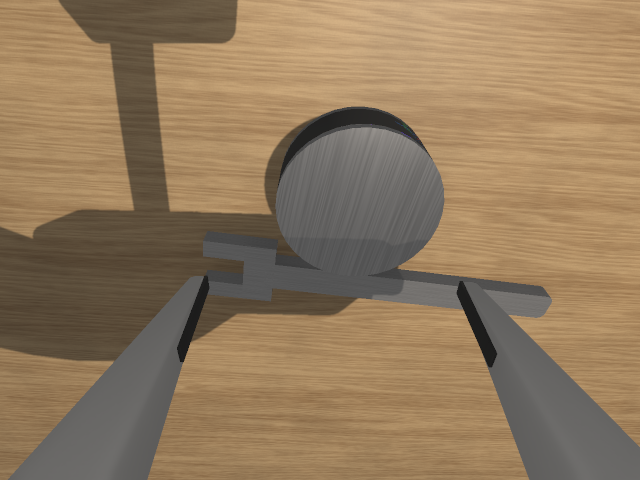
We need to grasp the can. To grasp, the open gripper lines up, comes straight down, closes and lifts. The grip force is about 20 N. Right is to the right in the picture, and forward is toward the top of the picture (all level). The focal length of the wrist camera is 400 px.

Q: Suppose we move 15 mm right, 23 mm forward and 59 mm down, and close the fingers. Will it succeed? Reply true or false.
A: true

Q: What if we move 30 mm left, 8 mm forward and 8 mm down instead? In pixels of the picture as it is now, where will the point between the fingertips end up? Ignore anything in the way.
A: [264, 257]

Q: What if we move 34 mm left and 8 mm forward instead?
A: [252, 270]

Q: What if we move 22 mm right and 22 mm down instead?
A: [379, 254]

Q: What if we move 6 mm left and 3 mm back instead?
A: [321, 289]

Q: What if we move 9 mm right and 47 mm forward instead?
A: [361, 184]

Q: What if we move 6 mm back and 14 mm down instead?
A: [332, 275]

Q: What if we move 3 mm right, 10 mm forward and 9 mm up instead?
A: [342, 279]

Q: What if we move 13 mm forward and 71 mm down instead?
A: [330, 185]
